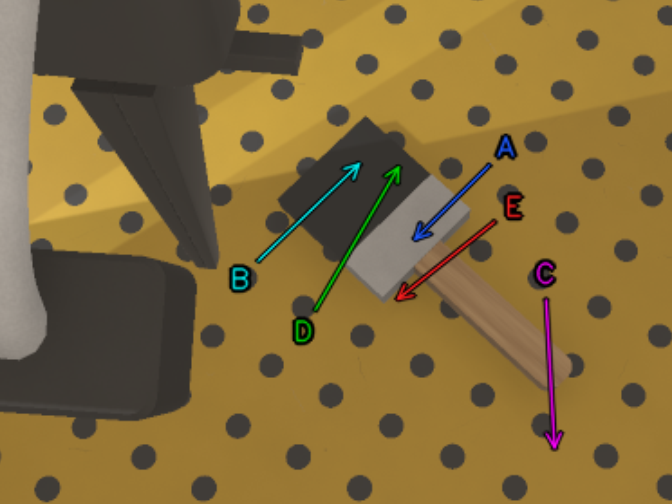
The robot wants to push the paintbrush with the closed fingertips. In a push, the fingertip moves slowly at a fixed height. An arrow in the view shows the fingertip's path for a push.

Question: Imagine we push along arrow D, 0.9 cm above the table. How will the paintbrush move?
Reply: It slides, and turns clockwise by about 35° (seen from above).

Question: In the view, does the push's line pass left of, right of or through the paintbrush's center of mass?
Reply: Left of it

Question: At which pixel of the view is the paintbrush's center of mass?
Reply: (413, 243)

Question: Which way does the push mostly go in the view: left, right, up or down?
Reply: up

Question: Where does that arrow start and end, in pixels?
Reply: From (315, 310) to (398, 167)
